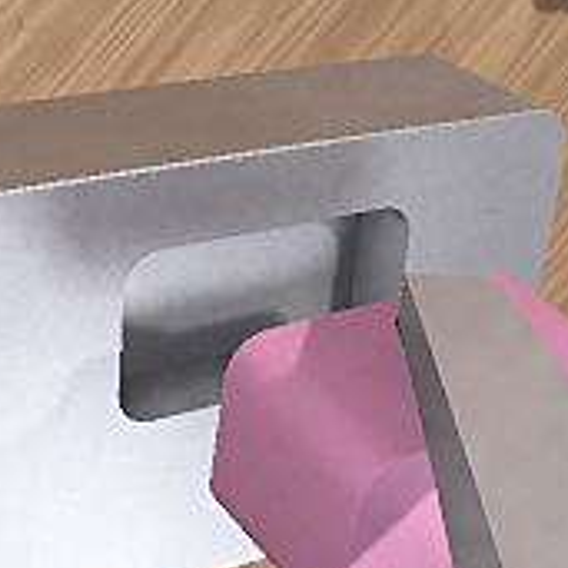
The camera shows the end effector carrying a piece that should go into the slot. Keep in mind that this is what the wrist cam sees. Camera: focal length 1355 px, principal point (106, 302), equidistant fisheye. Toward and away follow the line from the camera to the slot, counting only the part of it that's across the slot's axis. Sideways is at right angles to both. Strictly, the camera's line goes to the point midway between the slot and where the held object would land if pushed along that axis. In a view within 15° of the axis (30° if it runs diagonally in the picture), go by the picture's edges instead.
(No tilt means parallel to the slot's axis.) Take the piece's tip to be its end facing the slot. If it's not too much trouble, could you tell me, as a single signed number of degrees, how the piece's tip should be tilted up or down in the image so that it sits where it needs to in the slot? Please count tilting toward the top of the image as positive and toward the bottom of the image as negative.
-2°
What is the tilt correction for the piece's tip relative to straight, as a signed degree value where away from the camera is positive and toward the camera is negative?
+4°
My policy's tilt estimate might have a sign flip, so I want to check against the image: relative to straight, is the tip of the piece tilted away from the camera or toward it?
The tip is tilted toward the camera.
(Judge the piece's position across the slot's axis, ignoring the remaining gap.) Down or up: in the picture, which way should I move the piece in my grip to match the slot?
down
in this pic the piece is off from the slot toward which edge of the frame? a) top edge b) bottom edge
a
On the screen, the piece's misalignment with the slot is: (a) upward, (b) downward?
(a) upward
